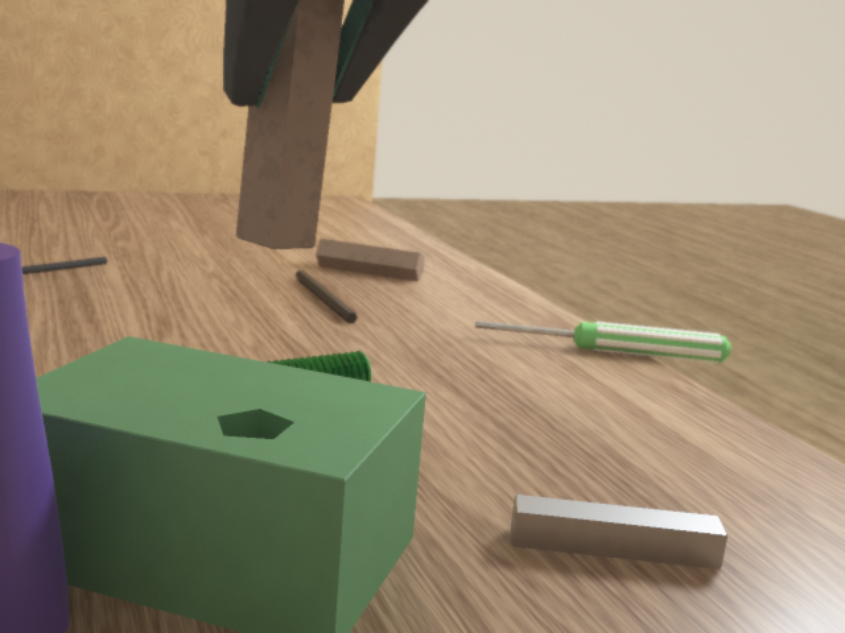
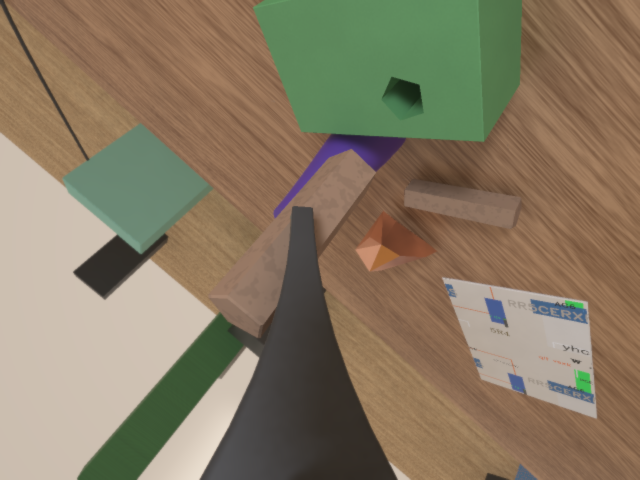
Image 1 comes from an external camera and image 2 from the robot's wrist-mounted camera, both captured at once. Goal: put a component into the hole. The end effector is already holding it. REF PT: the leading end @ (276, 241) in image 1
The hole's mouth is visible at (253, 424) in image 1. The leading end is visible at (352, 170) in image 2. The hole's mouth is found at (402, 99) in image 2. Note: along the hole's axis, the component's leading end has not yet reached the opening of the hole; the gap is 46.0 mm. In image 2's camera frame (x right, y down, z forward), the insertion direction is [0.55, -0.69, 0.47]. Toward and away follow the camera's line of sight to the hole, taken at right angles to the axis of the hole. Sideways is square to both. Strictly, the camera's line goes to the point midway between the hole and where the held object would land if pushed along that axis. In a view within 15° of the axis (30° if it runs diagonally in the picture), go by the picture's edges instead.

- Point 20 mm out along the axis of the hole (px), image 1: (256, 345)
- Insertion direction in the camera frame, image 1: [-0.08, 0.96, 0.28]
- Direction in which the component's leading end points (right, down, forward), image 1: [-0.15, 0.95, 0.27]
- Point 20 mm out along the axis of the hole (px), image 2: (378, 126)
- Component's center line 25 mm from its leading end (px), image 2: (314, 218)
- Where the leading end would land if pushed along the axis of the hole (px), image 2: (412, 100)
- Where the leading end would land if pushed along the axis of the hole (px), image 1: (268, 428)
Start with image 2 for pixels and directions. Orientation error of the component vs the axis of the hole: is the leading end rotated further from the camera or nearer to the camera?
Further
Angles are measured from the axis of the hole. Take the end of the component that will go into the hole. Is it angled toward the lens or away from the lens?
Away from the lens
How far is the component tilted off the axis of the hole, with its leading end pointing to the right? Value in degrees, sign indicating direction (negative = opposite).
-1
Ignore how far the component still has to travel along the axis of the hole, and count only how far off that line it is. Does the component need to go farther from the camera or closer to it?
Farther from the camera, by 2.6 mm.
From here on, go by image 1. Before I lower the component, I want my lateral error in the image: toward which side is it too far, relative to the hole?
The right.
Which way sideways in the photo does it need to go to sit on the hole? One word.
left
